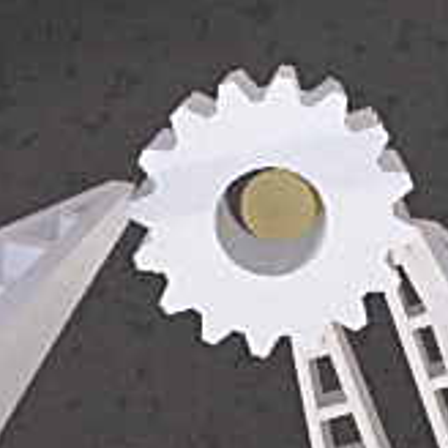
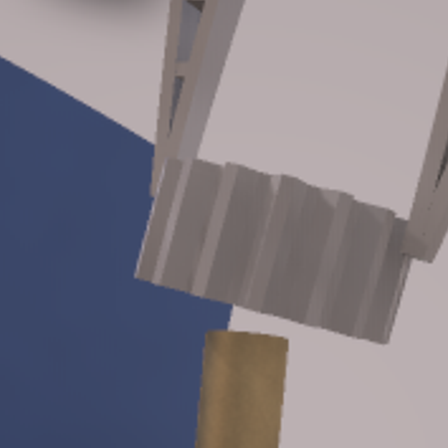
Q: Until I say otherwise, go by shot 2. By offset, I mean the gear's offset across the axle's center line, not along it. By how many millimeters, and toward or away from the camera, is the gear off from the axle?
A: 3.0 mm away from the camera.

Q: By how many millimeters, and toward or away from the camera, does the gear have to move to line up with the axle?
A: 3.0 mm toward the camera.

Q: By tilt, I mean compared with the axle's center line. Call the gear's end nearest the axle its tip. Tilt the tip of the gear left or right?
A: Right

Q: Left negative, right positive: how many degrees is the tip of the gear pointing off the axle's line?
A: -10°

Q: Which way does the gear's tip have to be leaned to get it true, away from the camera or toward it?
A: Toward

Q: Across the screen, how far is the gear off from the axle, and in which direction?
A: 1.8 mm to the right

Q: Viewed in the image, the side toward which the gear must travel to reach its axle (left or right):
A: Left
